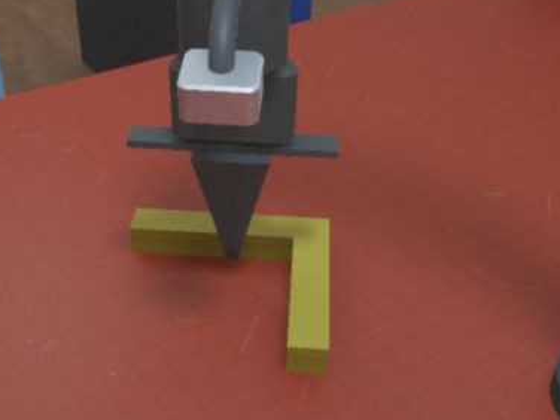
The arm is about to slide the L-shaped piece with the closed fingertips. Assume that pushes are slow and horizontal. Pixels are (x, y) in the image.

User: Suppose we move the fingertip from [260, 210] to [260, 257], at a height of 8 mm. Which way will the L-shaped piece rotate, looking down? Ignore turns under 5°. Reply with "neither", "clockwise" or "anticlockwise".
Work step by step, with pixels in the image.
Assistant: In the image, it goes mostly down.
The center of mass is at [262, 262].
The push's line passes through the center of mass.
Pushing down, through the center of mass, slides it with almost no turn.
Answer: neither
